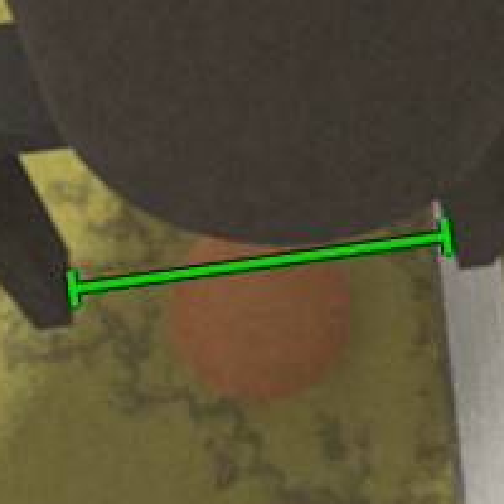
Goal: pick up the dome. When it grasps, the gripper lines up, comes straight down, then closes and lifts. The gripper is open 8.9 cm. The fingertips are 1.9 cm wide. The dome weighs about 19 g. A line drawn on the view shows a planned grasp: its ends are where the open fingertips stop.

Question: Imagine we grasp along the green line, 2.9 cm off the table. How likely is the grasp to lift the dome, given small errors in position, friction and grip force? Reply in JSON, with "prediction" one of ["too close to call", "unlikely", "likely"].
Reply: {"prediction": "unlikely"}
